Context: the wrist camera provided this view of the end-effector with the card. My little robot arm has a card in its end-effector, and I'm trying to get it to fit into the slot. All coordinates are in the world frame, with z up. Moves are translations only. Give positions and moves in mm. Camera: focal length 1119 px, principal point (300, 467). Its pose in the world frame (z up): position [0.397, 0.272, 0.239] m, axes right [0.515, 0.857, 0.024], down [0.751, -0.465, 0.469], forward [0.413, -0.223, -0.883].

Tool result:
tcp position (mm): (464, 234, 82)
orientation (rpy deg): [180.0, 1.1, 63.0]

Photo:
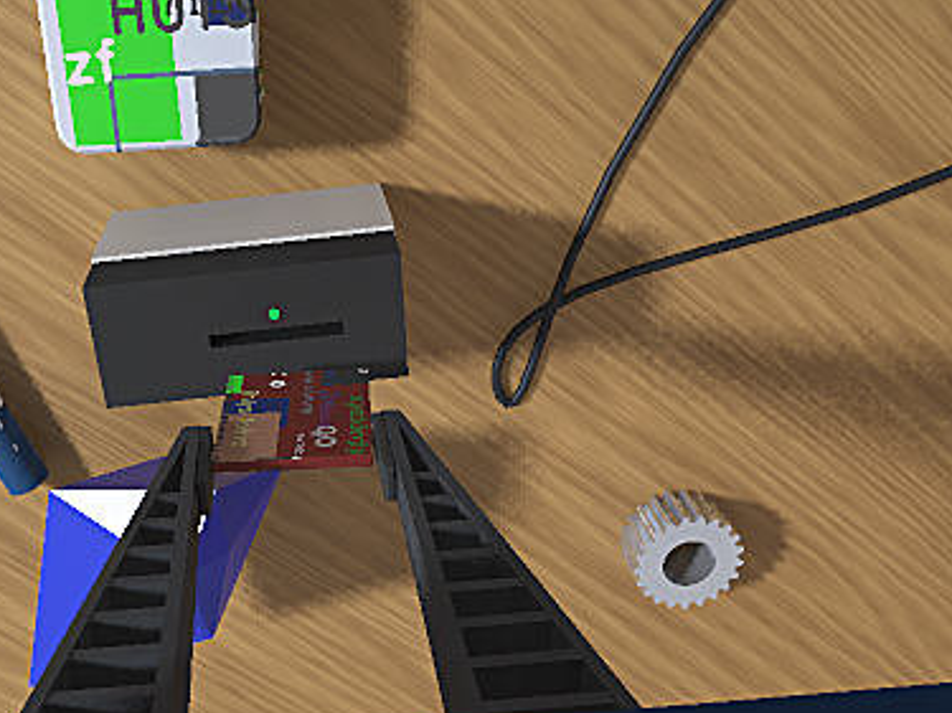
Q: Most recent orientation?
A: [180.0, 1.1, 63.0]
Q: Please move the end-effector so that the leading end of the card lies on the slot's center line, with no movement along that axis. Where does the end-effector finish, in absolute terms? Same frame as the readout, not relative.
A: (459, 233, 82)
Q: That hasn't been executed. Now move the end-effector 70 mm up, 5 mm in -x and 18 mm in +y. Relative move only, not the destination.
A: (-5, 18, 70)
